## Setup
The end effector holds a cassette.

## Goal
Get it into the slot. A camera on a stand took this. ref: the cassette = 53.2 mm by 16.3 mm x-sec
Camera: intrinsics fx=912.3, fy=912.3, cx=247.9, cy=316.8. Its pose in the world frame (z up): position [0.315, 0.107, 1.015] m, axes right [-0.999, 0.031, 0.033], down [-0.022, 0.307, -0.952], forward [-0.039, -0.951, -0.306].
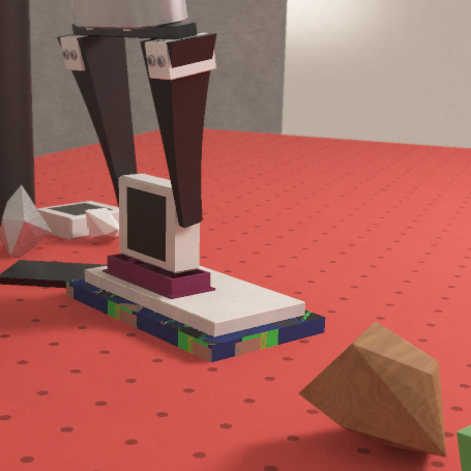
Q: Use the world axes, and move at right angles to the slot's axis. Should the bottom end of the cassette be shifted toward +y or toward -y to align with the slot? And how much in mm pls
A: Can't tell exactly from this view: probably between 4.0 mm -y and 6.0 mm +y. A closer look or another angle would help.
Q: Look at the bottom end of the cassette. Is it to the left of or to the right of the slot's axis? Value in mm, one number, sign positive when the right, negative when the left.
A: 0.4
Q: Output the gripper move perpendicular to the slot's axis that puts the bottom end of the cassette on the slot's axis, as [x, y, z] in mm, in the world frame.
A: [0.4, -0.1, 0.0]
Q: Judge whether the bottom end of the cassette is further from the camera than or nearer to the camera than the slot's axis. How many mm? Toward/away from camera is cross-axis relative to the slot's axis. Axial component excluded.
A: Unclear from this view: probably between 8.0 mm nearer and 3.0 mm further. I'd look again from closer, or from another side.
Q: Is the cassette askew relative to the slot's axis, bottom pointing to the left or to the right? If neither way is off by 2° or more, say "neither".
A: neither
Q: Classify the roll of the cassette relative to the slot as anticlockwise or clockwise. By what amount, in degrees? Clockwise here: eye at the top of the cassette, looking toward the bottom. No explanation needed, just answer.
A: 0°
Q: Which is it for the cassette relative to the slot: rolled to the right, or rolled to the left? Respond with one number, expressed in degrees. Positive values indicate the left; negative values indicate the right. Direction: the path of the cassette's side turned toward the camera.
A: 0
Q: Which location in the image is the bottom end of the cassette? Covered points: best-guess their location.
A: [158, 261]
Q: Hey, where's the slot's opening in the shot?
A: [157, 263]
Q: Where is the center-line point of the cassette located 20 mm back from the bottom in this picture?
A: [158, 226]
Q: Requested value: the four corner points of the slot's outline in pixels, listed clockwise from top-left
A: [111, 255], [143, 250], [205, 272], [172, 278]
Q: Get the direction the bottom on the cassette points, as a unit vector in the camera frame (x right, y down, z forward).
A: [-0.03, 0.95, 0.31]
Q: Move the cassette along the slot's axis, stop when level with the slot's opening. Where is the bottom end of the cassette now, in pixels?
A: [158, 264]
